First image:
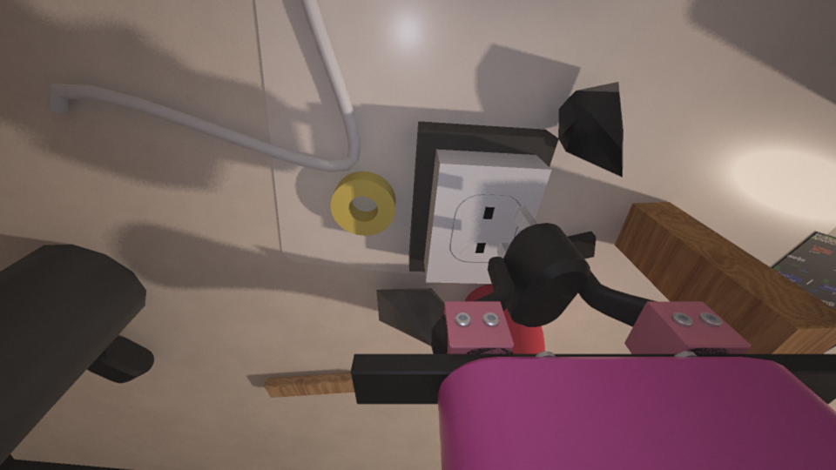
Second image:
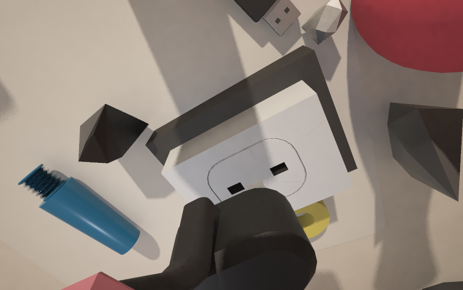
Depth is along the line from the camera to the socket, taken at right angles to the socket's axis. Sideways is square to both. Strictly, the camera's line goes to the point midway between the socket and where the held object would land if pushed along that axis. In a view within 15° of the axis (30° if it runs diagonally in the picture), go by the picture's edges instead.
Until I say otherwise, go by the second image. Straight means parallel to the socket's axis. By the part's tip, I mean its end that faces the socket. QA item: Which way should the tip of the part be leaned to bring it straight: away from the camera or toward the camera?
The tip should be leaned 9.5° toward the camera.
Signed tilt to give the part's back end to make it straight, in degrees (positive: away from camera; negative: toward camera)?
+9.5°
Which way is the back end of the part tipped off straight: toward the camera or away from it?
The back end is tipped toward the camera.
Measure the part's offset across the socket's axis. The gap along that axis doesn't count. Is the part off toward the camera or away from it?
toward
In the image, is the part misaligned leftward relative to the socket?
Yes
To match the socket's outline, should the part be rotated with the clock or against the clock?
against
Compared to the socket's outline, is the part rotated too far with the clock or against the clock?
with
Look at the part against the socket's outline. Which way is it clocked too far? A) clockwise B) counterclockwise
A
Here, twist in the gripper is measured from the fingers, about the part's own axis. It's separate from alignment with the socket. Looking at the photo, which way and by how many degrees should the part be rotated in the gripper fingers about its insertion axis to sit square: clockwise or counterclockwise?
counterclockwise, 8.7°
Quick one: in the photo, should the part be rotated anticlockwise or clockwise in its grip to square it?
It should be rotated anticlockwise in its grip.
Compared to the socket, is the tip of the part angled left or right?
Left.
